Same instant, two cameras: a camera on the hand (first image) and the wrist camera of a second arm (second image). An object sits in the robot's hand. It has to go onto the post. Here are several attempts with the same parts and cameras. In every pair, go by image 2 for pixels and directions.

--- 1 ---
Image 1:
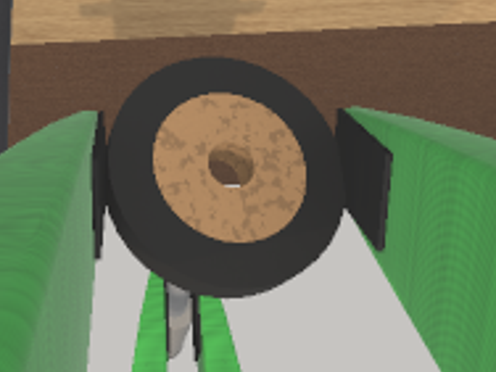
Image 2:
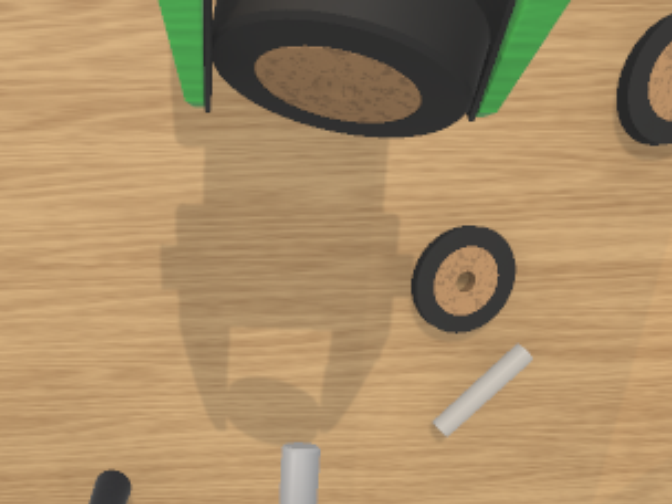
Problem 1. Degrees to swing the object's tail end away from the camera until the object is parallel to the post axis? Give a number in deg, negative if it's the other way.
-2
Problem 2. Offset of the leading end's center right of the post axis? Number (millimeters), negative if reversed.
+3
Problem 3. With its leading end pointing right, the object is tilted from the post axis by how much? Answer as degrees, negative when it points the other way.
-11
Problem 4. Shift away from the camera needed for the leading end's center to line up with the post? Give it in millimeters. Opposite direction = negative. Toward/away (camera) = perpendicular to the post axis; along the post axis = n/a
-1
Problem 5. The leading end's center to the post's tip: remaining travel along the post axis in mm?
64 mm

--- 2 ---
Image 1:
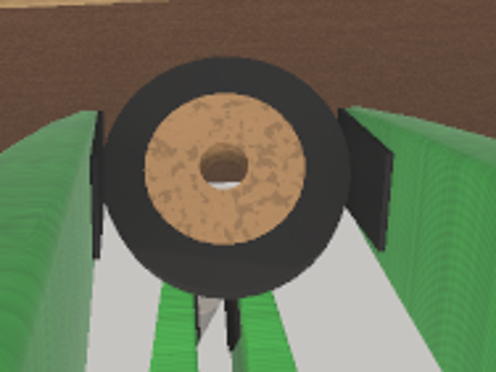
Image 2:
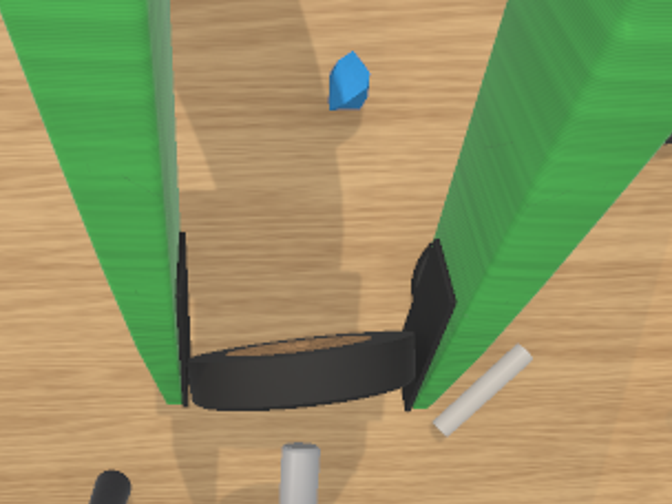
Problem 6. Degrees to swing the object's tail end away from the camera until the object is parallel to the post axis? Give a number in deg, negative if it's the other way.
+2
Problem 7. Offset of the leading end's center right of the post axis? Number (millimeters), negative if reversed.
-1
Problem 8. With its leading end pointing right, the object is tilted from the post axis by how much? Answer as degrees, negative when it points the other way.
+8
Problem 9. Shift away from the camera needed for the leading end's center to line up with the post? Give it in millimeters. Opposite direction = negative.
-5
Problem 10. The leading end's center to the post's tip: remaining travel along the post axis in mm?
11 mm

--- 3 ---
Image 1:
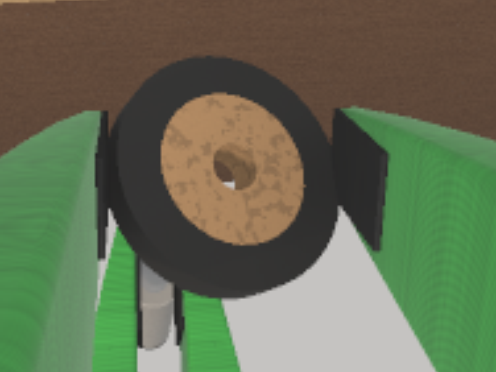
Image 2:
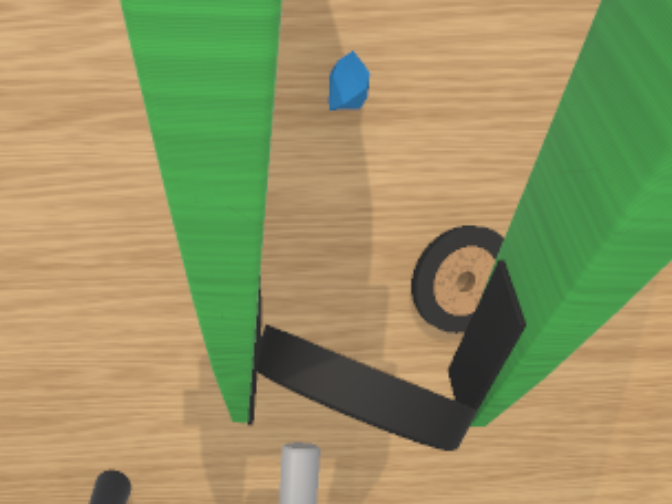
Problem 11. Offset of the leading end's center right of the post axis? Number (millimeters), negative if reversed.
+10
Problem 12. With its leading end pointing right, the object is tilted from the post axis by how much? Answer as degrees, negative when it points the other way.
-20
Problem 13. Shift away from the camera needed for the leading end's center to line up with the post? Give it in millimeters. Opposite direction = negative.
-5
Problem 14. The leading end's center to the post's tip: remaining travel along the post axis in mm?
8 mm

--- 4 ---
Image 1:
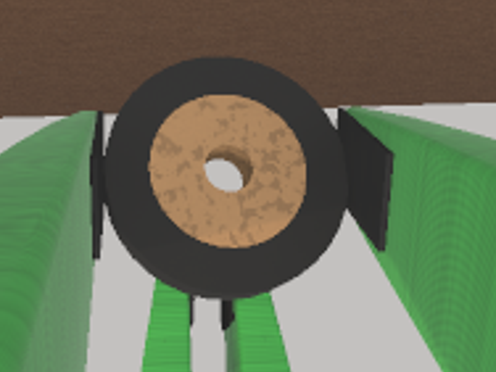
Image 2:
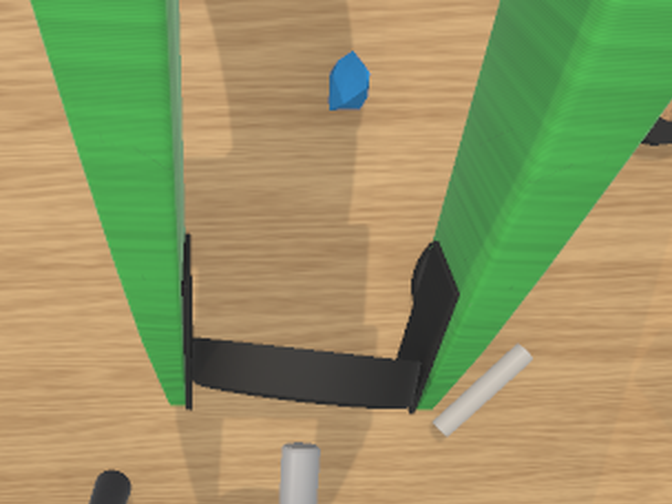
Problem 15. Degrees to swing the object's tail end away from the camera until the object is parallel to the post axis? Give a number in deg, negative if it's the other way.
-3
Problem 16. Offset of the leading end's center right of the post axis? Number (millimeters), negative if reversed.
-1
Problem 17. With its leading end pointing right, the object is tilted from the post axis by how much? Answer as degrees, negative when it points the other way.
-5
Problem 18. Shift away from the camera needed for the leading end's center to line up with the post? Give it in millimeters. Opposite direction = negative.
-4
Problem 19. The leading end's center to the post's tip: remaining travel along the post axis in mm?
10 mm

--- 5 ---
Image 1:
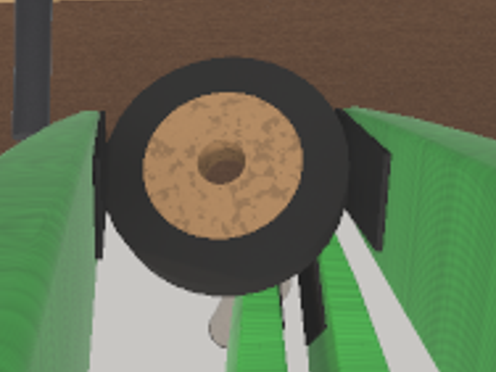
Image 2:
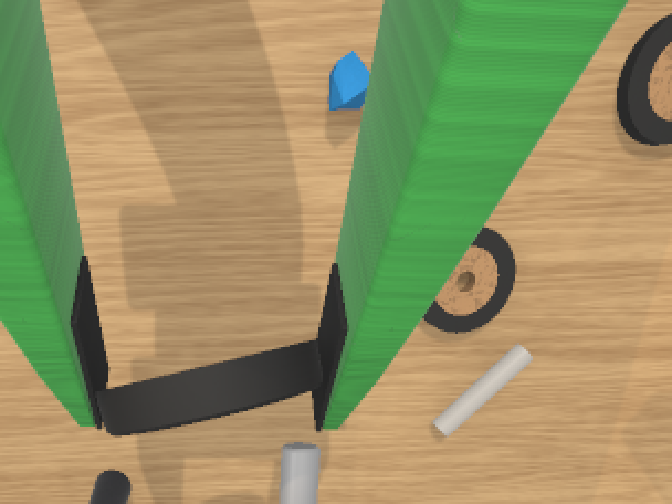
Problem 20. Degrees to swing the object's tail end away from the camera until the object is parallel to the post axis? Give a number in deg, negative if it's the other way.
-3
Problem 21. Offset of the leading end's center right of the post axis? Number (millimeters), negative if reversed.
-18
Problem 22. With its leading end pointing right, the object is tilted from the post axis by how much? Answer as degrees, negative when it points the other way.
+14
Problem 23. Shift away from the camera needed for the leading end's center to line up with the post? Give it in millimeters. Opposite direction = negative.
-3
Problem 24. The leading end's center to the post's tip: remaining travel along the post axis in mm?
7 mm

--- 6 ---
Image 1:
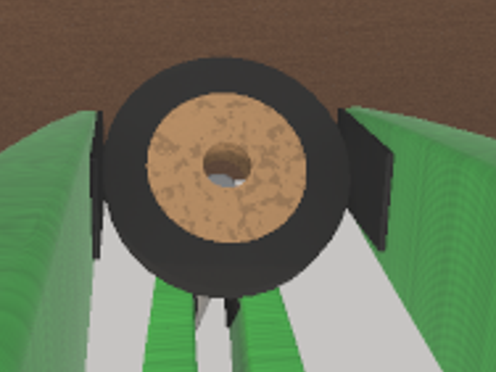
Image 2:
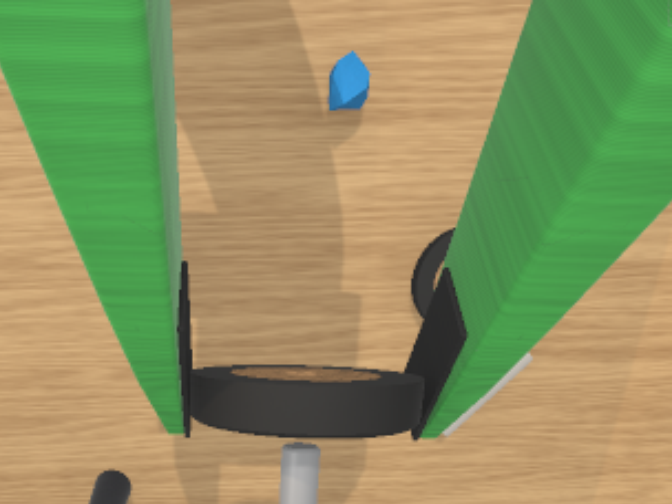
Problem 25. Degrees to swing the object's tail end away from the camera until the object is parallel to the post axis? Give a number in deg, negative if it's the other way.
0
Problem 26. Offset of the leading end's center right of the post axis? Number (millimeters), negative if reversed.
0
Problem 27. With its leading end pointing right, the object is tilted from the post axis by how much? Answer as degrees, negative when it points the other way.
0
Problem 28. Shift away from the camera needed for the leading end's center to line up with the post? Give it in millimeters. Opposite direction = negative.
0
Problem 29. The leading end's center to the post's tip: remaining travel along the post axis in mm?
6 mm
